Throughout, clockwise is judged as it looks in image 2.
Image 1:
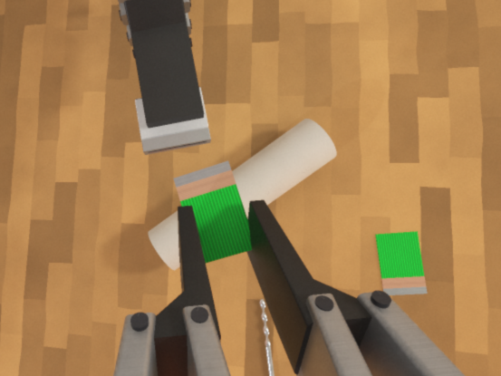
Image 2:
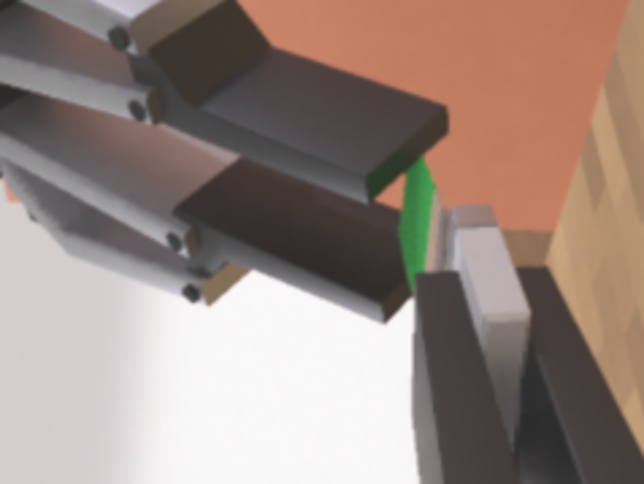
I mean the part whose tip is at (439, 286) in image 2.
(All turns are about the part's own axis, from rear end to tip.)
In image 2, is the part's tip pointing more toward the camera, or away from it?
Toward
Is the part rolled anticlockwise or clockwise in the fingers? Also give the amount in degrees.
Clockwise, 12°
